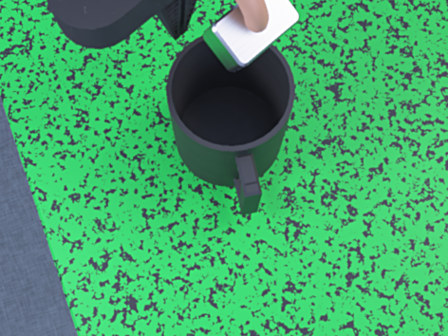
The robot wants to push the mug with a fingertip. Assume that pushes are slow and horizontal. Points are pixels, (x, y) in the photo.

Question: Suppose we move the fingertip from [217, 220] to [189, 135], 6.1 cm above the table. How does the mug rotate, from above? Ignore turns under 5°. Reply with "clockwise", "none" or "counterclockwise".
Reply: clockwise
